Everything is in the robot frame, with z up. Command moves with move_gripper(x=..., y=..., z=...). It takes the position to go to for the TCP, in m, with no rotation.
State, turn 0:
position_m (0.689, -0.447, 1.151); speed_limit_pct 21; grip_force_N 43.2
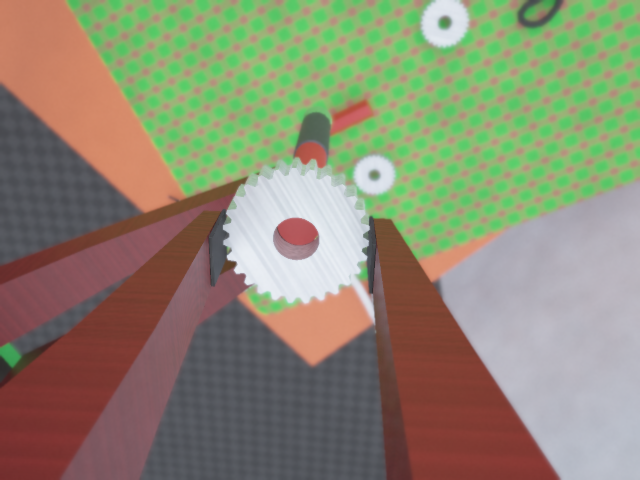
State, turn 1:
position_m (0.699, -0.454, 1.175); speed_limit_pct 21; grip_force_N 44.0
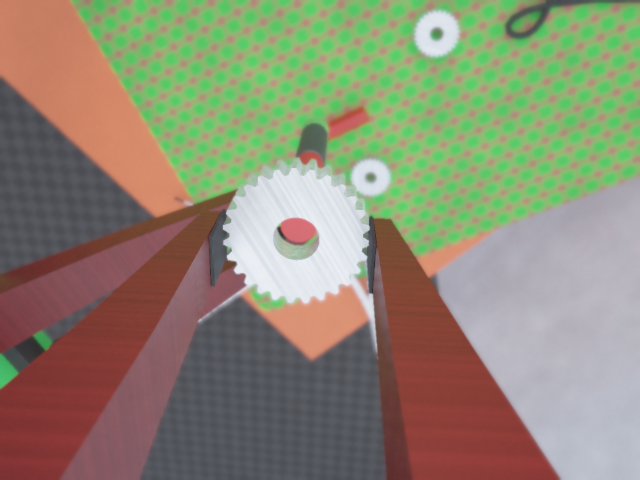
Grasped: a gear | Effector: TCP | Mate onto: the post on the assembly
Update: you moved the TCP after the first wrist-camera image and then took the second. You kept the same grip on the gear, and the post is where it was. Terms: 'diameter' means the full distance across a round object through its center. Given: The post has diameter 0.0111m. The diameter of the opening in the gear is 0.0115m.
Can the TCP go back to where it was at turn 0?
move_gripper(x=0.689, y=-0.447, z=1.151)
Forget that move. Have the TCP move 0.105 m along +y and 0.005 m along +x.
move_gripper(x=0.704, y=-0.349, z=1.175)
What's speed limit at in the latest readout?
21%
